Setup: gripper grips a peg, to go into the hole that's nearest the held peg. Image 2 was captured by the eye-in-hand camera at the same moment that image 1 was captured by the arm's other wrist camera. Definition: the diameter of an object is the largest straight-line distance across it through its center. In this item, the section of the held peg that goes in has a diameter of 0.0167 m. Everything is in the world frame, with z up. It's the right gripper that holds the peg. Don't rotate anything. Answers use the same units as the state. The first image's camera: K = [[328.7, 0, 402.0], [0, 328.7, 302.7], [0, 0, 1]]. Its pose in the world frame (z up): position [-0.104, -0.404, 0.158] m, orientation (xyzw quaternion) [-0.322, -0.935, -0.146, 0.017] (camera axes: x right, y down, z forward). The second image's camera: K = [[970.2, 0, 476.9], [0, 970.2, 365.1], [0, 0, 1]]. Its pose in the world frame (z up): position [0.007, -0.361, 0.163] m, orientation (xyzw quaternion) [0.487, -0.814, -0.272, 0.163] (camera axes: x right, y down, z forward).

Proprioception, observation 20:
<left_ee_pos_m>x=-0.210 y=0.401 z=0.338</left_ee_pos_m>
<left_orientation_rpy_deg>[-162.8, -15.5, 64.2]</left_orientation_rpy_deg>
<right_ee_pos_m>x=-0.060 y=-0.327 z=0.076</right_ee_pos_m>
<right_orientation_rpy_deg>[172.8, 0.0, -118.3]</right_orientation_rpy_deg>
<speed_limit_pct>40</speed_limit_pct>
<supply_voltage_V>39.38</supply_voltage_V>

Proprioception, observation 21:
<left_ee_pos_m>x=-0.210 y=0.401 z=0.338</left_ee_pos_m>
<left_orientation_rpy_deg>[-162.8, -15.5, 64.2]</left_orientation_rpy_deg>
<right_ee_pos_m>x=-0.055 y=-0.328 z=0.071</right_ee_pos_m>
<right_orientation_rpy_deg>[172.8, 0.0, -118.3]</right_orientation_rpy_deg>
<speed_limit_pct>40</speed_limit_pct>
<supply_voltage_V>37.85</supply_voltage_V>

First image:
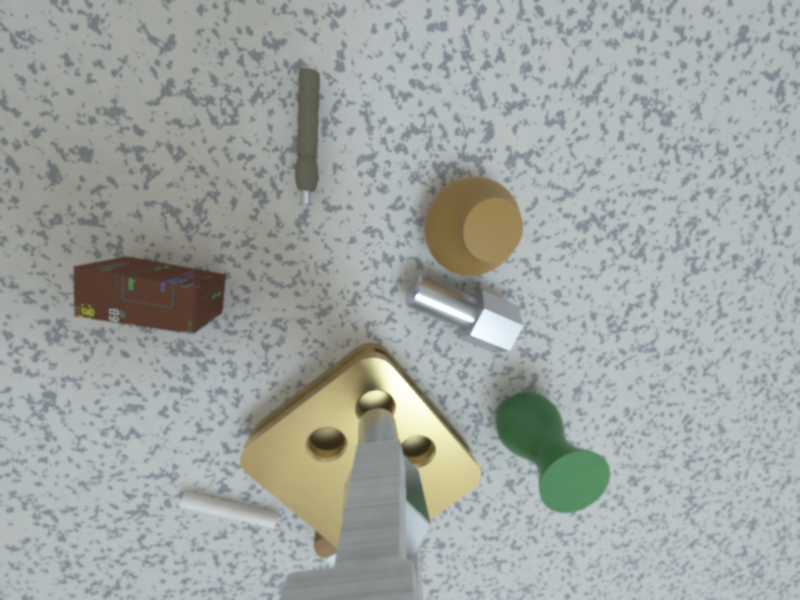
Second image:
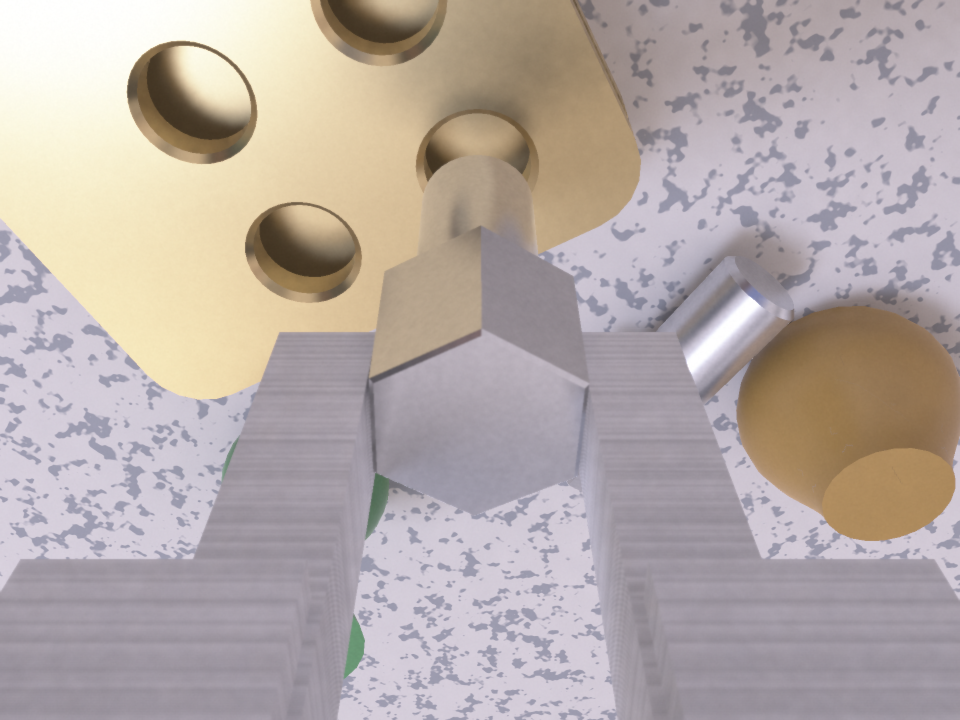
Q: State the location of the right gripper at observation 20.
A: x=-0.060 y=-0.327 z=0.076

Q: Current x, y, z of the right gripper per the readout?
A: x=-0.055 y=-0.328 z=0.071

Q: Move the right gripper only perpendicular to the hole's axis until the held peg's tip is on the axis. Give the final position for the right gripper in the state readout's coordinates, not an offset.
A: x=-0.055 y=-0.328 z=0.071
